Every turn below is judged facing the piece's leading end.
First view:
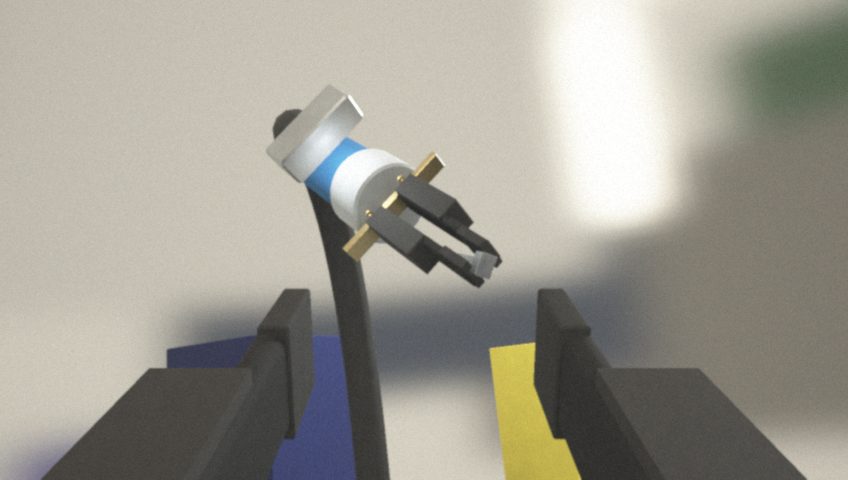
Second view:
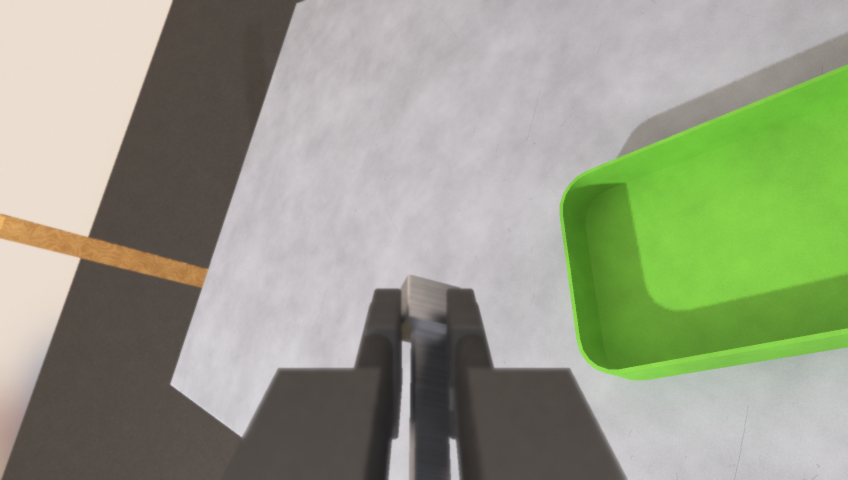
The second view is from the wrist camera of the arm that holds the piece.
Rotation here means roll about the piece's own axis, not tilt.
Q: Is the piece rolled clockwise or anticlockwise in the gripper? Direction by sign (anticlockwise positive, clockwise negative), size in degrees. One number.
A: 22
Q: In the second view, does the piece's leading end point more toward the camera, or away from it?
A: Away
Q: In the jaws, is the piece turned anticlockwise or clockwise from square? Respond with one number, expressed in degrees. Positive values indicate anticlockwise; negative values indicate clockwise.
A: 22
